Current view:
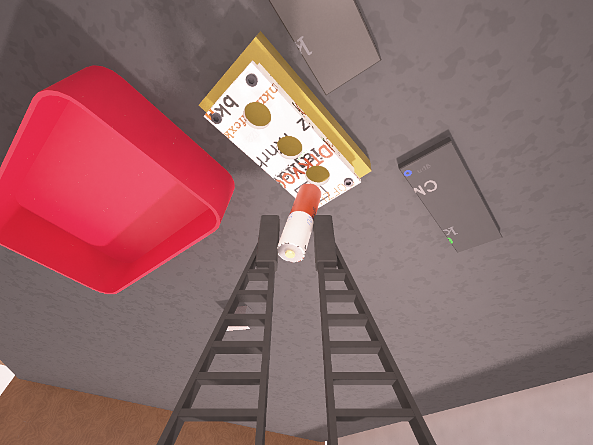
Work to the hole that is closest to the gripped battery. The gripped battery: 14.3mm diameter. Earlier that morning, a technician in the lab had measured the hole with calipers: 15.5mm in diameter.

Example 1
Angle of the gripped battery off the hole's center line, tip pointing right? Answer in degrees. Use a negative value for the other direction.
7
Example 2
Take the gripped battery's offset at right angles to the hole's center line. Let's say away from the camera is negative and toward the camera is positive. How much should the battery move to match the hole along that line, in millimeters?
+5.5 mm
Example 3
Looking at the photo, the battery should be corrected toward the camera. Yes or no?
Yes
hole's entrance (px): (317, 175)
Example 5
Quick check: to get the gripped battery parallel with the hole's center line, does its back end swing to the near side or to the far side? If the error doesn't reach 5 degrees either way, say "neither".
neither
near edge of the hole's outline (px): (318, 165)
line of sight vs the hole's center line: 35 degrees
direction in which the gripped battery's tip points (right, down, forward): [0.23, -0.67, 0.71]
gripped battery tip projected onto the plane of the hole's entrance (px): (311, 182)
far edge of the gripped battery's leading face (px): (309, 201)
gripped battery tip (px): (310, 192)
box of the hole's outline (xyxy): [305, 165, 330, 185]
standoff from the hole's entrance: 10.2 mm
